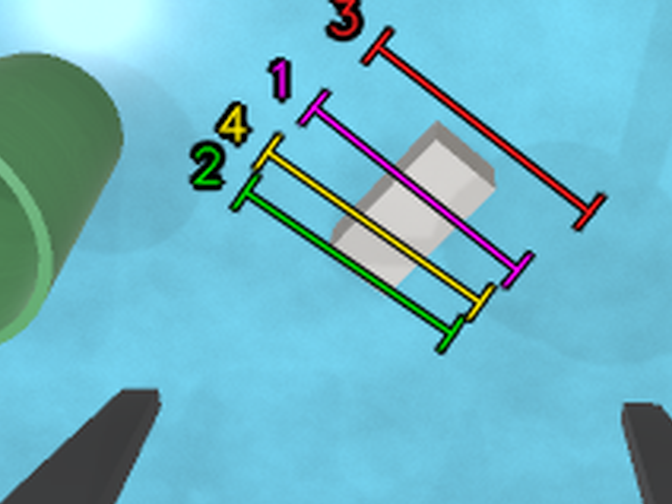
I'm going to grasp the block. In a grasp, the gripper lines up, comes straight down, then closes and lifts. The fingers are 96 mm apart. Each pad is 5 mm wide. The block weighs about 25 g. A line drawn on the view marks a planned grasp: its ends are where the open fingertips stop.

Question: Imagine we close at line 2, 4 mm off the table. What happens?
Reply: The fingers miss it, and close on air.
